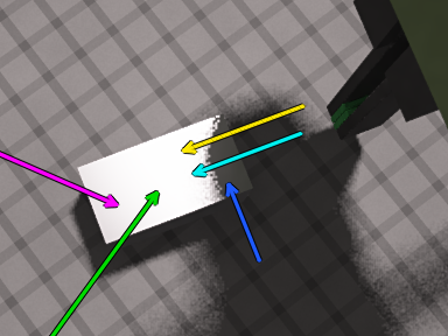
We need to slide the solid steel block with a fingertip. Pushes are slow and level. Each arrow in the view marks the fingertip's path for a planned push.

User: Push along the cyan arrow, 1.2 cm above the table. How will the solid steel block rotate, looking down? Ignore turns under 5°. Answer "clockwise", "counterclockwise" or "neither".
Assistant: neither
